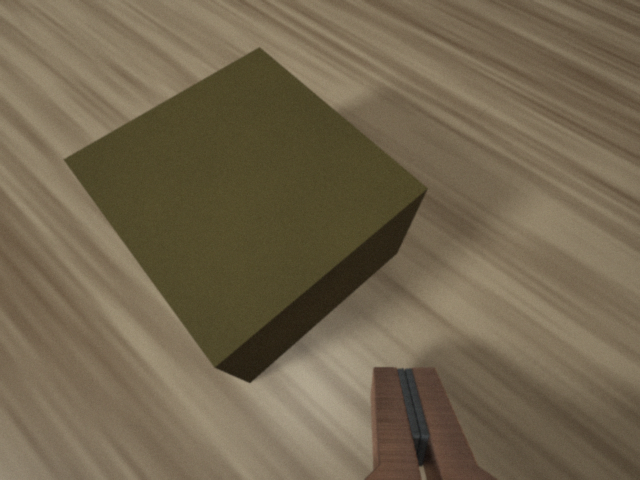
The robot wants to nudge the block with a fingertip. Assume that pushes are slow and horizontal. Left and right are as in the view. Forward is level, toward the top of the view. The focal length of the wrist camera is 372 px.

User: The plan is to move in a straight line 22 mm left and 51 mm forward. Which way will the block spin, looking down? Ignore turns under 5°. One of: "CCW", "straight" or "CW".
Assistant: CCW
